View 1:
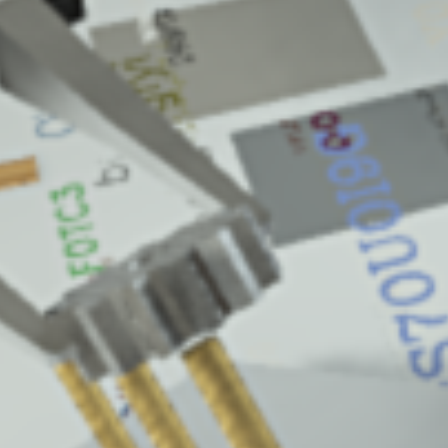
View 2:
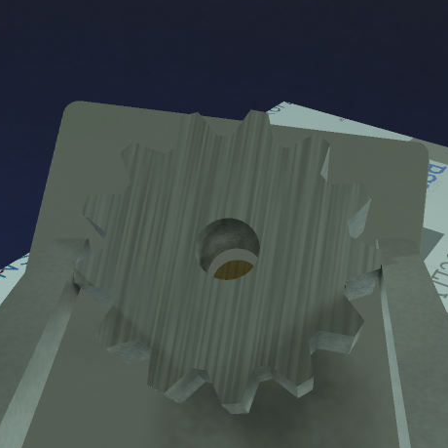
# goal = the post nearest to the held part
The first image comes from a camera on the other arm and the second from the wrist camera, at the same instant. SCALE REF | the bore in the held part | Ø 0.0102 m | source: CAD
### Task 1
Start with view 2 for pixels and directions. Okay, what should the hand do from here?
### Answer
It's lined up and straight, so slide it straight on.
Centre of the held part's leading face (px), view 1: (184, 324)
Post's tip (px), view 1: (198, 345)
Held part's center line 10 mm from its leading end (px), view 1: (161, 283)
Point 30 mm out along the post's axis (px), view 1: (128, 223)
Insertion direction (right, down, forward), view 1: [0.43, 0.85, 0.29]
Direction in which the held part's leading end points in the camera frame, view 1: [0.44, 0.85, 0.29]
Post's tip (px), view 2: (237, 284)
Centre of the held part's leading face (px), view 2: (236, 275)
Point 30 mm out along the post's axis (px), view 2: (220, 230)
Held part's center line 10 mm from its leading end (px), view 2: (231, 259)
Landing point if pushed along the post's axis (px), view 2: (238, 284)
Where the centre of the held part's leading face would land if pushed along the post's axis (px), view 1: (197, 346)
